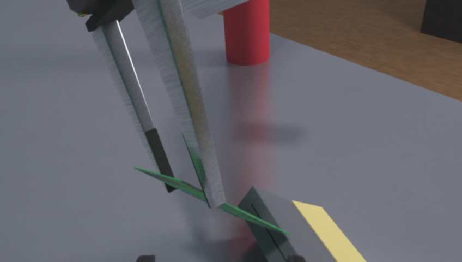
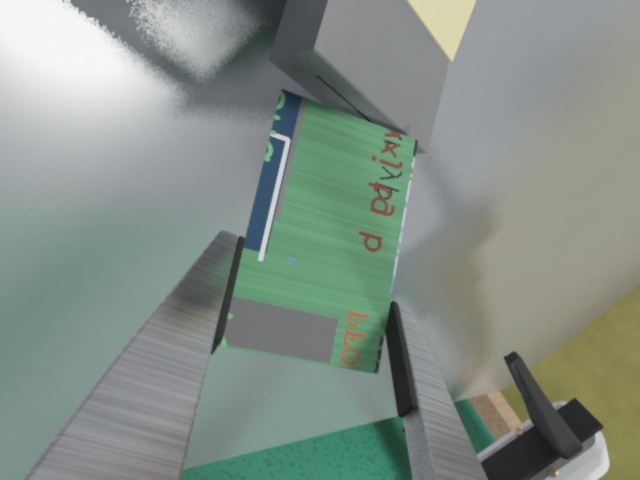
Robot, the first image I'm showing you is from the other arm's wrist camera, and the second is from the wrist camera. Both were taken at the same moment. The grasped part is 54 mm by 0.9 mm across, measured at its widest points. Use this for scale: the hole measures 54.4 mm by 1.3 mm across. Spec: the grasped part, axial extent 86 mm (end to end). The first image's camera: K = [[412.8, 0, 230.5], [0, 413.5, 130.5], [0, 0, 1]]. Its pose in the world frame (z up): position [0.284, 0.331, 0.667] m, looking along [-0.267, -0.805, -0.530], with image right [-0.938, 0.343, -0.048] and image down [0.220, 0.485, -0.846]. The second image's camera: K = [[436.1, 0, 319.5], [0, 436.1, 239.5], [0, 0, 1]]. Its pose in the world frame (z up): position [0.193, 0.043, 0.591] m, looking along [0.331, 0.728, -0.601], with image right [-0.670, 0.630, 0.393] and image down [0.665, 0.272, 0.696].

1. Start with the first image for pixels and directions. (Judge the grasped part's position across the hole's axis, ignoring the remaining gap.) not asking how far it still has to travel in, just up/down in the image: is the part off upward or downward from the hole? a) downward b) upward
b
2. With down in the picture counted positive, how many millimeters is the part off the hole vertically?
-2 mm
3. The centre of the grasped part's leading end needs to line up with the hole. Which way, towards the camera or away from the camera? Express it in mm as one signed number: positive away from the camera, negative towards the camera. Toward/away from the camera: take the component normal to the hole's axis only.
-5
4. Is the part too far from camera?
Yes
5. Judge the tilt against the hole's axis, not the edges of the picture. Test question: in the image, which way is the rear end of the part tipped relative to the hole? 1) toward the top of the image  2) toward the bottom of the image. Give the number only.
1
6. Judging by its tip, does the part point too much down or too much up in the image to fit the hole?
down
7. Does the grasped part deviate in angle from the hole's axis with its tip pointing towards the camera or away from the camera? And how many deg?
Away, 2.2°
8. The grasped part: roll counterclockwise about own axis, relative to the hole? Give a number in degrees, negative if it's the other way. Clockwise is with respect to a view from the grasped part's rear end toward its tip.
29.4
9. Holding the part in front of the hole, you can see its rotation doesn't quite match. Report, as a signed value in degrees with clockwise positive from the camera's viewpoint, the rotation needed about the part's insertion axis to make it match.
+29.4 degrees
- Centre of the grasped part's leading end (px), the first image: (261, 224)
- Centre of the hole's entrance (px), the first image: (267, 230)
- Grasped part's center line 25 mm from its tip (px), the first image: (234, 211)
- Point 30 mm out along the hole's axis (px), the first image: (232, 218)
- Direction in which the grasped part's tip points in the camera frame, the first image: [0.70, 0.44, 0.56]
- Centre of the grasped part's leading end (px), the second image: (353, 116)
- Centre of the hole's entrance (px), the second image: (363, 115)
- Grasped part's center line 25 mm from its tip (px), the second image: (339, 181)
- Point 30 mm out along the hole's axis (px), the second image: (342, 193)
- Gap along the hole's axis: 3 mm
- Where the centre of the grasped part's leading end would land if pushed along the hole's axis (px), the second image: (354, 108)
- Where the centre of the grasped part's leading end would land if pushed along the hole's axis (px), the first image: (264, 225)
